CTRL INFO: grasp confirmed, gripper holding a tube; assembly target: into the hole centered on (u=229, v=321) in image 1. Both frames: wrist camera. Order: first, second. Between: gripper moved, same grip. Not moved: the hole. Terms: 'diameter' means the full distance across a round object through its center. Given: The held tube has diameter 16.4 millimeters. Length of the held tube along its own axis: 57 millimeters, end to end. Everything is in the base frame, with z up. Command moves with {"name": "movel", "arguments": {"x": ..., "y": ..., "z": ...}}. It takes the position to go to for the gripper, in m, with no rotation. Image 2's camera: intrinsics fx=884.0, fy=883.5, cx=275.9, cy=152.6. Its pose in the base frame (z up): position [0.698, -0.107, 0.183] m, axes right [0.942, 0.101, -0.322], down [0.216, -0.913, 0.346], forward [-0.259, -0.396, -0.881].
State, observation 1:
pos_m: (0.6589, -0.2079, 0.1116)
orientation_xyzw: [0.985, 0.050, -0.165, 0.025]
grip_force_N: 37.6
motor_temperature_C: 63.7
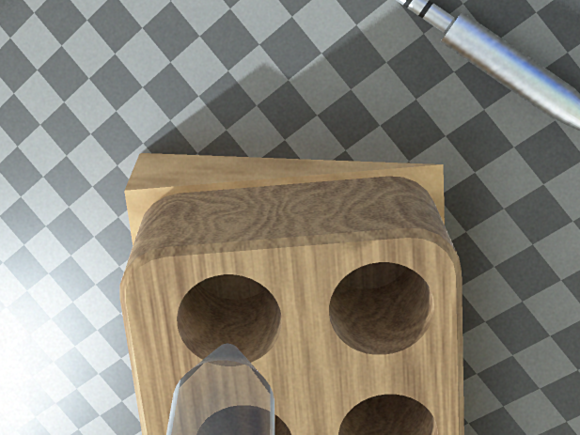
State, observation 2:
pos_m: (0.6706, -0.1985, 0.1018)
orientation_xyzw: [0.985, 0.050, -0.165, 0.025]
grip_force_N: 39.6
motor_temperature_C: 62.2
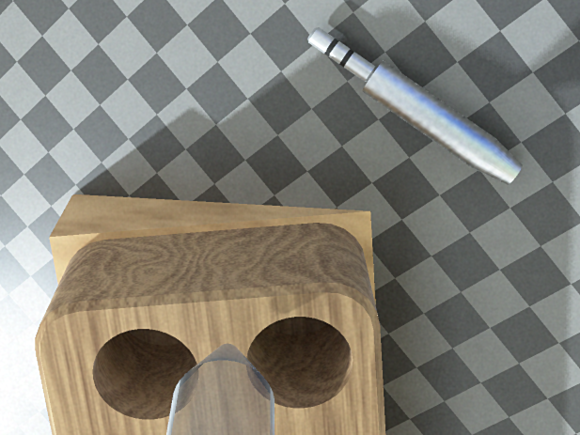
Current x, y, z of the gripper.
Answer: (0.6706, -0.1985, 0.1018)
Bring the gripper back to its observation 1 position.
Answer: {"name": "movel", "arguments": {"x": 0.6589, "y": -0.2079, "z": 0.1116}}
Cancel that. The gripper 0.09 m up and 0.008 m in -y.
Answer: {"name": "movel", "arguments": {"x": 0.6706, "y": -0.2065, "z": 0.1918}}
